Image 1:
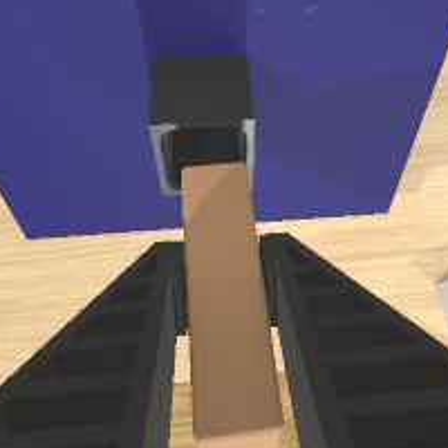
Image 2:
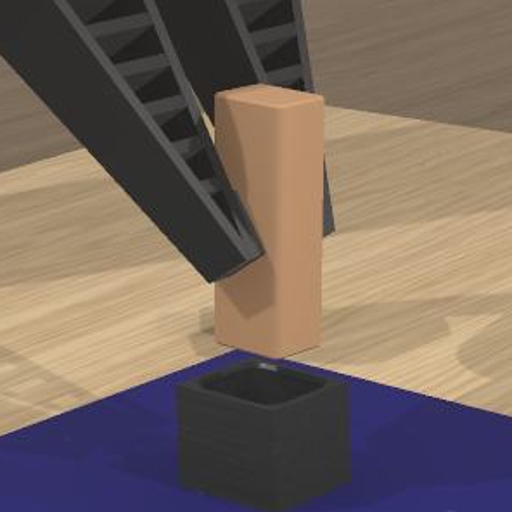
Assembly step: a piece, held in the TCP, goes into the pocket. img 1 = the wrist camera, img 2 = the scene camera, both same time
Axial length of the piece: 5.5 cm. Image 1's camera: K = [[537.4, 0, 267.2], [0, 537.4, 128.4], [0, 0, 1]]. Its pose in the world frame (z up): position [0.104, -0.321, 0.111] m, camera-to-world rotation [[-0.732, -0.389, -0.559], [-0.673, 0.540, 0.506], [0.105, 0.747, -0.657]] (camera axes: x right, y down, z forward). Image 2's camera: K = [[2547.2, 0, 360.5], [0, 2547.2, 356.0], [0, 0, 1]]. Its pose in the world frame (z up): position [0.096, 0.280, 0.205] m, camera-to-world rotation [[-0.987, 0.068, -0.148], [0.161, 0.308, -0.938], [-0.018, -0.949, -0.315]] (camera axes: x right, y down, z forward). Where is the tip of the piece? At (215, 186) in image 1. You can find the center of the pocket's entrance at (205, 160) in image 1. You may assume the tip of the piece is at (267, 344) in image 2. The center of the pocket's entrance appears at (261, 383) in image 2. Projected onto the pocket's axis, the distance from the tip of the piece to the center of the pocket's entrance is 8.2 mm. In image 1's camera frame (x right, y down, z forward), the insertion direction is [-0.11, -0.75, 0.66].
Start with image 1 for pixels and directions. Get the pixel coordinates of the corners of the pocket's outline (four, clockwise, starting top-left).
(161, 132), (243, 127), (243, 185), (171, 190)
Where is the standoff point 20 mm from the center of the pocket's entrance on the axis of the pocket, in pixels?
(208, 230)
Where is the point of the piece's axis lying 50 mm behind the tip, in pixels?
(237, 414)
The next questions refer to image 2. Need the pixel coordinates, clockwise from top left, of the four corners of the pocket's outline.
(192, 383), (252, 361), (331, 382), (272, 405)
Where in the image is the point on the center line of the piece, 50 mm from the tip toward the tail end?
(269, 117)
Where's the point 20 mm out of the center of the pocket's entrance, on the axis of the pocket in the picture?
(259, 294)
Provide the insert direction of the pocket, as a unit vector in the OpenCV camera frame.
[0.02, 0.95, 0.31]
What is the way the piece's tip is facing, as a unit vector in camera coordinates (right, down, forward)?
[-0.02, 0.95, 0.30]
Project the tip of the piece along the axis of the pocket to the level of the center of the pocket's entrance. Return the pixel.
(268, 380)
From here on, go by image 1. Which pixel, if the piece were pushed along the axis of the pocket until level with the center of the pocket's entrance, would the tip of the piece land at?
(213, 160)
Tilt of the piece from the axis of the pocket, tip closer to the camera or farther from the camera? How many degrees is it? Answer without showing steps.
closer, 1°
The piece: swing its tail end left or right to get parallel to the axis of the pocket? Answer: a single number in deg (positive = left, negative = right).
2
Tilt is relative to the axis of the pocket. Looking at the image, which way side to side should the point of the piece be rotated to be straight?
Right
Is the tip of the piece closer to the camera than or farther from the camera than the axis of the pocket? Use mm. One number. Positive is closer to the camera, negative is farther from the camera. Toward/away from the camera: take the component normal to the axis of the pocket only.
0.0
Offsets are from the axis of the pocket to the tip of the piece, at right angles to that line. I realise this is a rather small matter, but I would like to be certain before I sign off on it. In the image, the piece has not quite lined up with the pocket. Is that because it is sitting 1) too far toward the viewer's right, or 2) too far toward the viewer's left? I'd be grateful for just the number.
1
